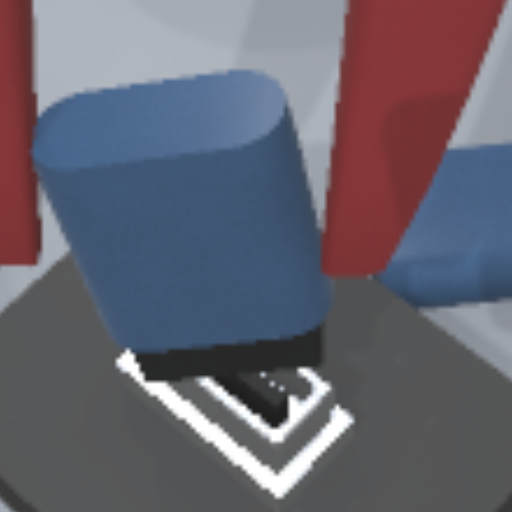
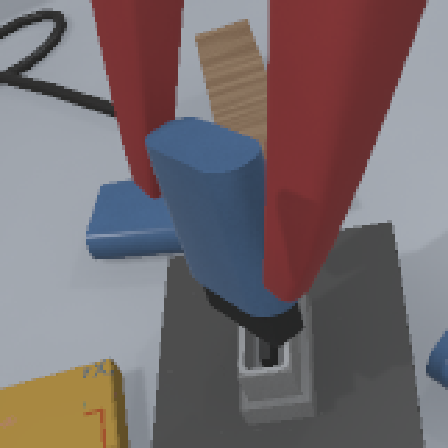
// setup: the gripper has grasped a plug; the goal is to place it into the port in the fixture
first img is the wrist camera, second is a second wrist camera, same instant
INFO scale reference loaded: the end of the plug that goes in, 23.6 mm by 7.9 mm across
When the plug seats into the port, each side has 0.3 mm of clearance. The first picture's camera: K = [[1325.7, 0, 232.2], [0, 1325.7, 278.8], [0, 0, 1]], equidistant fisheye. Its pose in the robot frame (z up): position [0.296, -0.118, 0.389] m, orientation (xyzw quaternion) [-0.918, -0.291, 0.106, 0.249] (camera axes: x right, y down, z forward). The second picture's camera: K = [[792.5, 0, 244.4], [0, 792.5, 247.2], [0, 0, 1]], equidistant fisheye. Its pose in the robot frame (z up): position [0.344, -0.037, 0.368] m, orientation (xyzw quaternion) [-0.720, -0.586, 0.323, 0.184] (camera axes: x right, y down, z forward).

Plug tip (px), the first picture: (233, 351)
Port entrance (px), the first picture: (228, 355)
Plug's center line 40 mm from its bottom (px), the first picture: (159, 132)
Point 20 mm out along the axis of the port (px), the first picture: (220, 277)
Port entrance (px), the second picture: (263, 320)
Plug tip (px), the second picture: (255, 315)
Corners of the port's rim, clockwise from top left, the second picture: (245, 279), (282, 274), (284, 365), (243, 370)
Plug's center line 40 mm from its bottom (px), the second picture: (203, 152)
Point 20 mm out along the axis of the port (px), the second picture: (240, 261)
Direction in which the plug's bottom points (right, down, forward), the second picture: [0.24, 0.78, 0.57]
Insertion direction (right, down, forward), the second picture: [0.25, 0.64, 0.72]
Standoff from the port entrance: 4.6 mm
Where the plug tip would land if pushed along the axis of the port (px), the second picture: (260, 328)
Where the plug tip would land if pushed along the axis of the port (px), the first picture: (235, 367)

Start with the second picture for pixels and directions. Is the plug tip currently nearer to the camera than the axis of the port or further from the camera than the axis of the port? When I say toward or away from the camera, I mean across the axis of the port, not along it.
Nearer

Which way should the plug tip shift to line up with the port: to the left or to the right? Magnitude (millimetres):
Right, 1.3 mm

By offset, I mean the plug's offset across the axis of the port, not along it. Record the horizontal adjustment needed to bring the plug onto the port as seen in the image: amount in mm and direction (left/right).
1.3 mm right

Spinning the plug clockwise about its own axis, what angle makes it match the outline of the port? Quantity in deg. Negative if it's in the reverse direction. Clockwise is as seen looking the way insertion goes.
43

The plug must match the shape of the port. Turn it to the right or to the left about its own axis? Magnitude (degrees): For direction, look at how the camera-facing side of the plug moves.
Left, 43°

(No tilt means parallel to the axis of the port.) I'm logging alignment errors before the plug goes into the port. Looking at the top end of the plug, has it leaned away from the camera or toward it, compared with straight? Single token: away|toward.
away
